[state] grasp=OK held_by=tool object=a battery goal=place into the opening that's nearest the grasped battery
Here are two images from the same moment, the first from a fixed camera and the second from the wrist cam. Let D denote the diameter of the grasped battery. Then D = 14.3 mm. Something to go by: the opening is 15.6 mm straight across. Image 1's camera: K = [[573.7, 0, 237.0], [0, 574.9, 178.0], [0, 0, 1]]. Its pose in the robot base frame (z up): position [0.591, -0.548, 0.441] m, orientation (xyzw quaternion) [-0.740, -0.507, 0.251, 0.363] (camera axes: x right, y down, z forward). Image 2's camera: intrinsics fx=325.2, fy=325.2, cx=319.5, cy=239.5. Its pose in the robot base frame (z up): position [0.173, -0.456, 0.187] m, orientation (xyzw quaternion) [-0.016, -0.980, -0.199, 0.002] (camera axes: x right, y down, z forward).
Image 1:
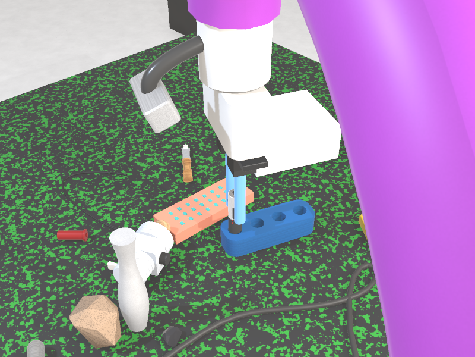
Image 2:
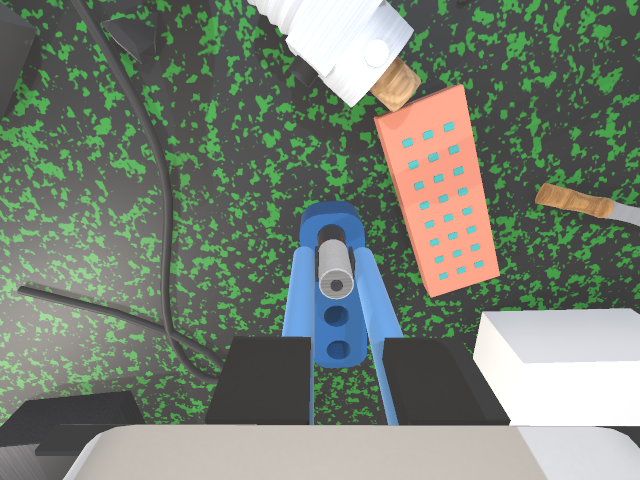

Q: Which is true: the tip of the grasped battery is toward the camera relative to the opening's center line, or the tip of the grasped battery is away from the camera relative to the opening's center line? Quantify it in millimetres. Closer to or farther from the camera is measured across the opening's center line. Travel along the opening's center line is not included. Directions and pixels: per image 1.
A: 0.2 mm toward
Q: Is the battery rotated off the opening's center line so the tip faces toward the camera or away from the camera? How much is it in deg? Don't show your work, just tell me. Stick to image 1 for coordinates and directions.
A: 0°
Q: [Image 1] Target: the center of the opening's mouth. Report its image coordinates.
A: (235, 229)
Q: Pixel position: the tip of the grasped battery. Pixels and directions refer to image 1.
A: (235, 229)
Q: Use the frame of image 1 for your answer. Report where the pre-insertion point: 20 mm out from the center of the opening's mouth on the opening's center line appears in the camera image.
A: (234, 215)
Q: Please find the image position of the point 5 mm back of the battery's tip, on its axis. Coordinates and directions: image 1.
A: (235, 226)
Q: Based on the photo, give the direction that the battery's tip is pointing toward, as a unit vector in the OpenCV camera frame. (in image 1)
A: [0.00, 0.79, 0.61]
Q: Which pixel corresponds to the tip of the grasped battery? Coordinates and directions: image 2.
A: (331, 237)
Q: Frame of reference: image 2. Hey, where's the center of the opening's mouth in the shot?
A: (331, 237)
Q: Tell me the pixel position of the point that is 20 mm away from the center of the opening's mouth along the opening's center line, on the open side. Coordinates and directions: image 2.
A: (333, 252)
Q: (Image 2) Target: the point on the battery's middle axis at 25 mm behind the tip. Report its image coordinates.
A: (333, 257)
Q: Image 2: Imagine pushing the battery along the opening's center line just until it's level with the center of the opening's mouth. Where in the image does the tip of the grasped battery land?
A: (331, 237)
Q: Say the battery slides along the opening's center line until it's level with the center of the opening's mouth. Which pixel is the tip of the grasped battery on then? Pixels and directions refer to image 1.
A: (235, 229)
